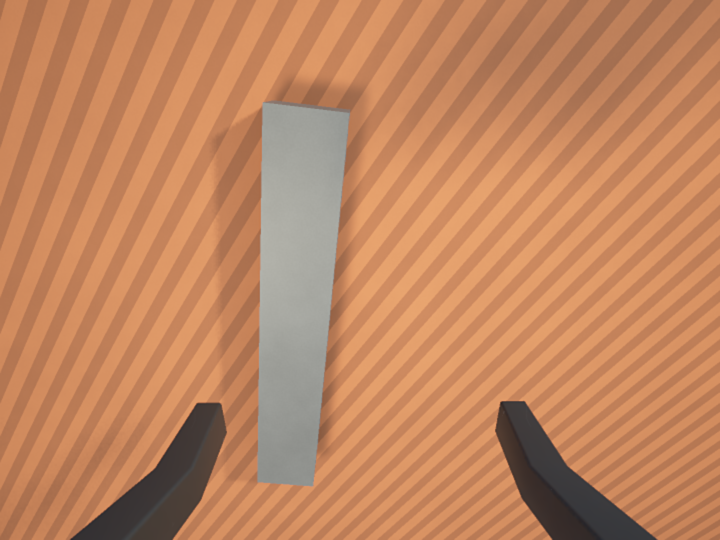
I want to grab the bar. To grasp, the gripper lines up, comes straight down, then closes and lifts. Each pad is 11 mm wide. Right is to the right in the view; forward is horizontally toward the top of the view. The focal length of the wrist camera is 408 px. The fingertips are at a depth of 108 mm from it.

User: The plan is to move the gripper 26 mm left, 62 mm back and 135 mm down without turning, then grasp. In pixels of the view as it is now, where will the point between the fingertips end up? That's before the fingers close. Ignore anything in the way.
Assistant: (317, 332)

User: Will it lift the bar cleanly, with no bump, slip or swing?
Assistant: Yes

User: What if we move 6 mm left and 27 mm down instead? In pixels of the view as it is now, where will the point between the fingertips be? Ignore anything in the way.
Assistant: (340, 356)

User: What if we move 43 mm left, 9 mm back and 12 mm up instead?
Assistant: (187, 480)

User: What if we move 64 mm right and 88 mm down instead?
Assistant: (499, 274)

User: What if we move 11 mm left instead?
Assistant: (318, 418)

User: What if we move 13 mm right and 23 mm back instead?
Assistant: (407, 477)

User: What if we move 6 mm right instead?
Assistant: (382, 417)

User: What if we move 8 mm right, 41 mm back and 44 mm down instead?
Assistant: (379, 414)
